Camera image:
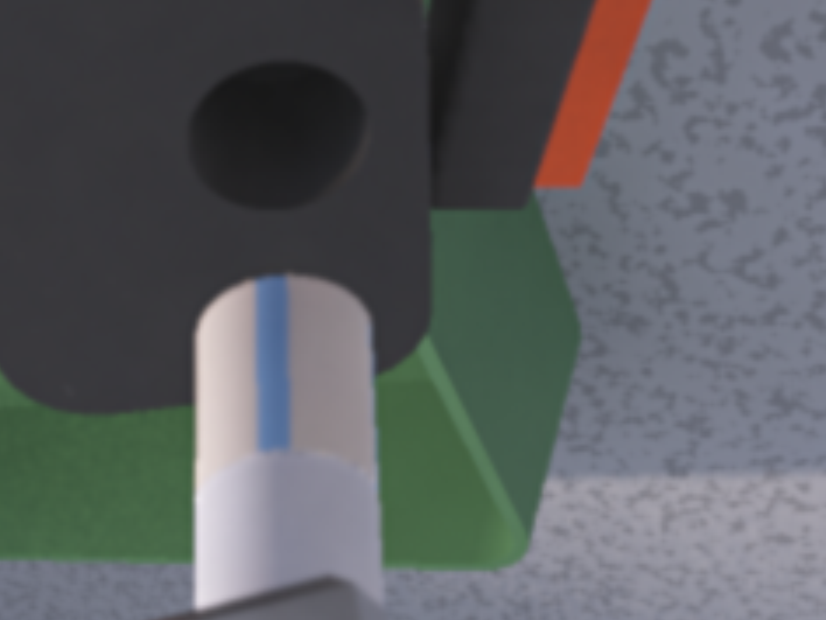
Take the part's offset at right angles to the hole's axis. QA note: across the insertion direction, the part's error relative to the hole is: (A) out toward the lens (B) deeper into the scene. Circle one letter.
B

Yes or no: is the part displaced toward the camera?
No

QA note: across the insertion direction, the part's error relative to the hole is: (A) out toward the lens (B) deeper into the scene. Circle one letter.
B

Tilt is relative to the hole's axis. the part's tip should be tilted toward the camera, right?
no

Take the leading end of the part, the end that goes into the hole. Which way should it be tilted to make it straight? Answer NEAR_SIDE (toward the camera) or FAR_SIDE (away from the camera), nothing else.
FAR_SIDE

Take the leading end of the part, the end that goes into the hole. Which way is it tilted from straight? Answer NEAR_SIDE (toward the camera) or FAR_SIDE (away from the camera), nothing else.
NEAR_SIDE
